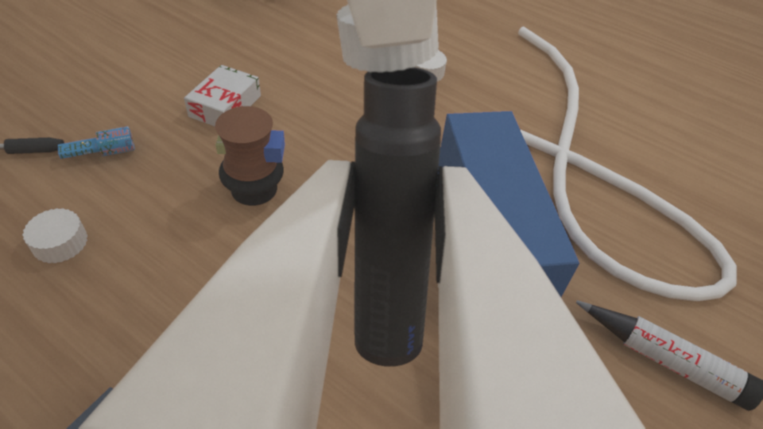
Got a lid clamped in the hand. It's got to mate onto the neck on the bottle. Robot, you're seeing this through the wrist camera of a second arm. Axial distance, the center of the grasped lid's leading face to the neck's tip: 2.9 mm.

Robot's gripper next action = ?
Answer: Swing the lid's back end 7.5 degrees to the right and 6.2 degrees further from the camera, pivoting on its leading end. Shift the lid 3.0 mm to the right and 11.5 mm nearer to the camera. Then slide it straight on.

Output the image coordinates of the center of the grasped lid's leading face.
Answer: (390, 52)

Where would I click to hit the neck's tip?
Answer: (400, 75)

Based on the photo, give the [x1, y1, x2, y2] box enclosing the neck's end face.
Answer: [364, 65, 437, 87]

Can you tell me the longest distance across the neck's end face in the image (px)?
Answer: 73 px

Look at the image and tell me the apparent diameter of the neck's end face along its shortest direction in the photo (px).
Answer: 22 px

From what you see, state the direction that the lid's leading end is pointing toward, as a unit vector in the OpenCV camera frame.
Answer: [0.11, 0.80, 0.59]

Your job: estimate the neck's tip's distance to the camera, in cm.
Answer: 15.2 cm

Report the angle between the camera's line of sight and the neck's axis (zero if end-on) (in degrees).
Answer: 73.0 degrees

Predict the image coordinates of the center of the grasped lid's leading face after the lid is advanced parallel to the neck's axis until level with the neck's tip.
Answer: (390, 62)

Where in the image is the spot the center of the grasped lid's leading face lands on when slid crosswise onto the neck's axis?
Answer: (401, 64)
